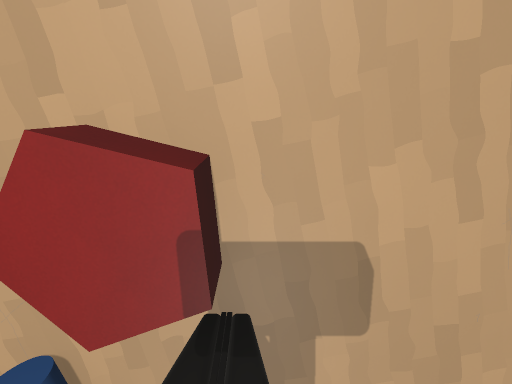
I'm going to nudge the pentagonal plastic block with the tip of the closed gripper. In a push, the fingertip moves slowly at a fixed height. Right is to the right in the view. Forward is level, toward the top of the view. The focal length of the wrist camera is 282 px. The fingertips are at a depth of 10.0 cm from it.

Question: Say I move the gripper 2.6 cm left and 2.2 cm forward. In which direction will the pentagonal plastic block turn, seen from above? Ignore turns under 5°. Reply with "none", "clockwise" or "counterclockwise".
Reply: clockwise
